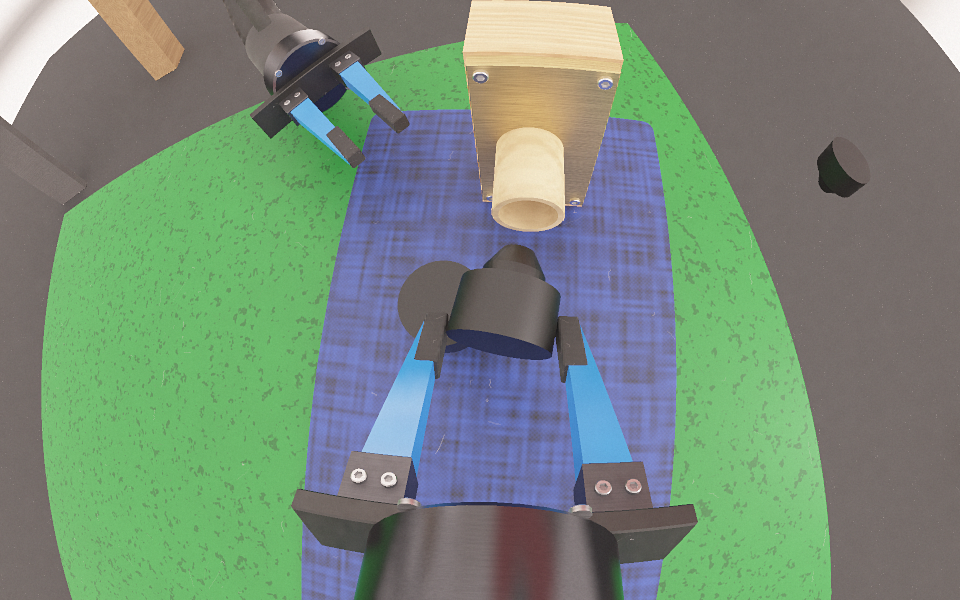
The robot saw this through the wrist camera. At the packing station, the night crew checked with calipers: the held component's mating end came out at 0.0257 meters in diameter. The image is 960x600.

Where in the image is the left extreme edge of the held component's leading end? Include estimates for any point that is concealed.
(502, 249)
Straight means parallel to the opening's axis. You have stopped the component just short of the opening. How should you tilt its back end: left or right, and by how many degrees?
Right, 8°
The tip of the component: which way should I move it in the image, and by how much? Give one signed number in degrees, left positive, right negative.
8°
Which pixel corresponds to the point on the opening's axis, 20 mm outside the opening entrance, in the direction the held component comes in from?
(526, 258)
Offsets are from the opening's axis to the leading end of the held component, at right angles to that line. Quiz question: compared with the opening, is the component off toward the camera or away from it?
Toward it
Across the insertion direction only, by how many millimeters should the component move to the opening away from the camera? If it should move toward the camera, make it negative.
+1.8 mm
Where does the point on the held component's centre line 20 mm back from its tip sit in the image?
(509, 297)
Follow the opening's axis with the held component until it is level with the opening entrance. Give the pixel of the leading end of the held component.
(520, 213)
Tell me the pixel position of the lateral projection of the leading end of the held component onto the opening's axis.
(526, 254)
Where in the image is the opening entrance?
(528, 215)
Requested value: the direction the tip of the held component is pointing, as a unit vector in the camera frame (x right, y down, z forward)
[0.22, -0.93, 0.28]
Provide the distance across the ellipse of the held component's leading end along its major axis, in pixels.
33 px
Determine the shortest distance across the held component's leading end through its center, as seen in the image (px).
14 px
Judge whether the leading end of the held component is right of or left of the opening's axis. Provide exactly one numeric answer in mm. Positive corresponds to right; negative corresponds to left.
-3.4
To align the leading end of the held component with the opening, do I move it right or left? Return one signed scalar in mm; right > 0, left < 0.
3.4
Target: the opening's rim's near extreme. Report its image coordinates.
(528, 200)
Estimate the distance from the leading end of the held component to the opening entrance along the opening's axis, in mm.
18.1 mm
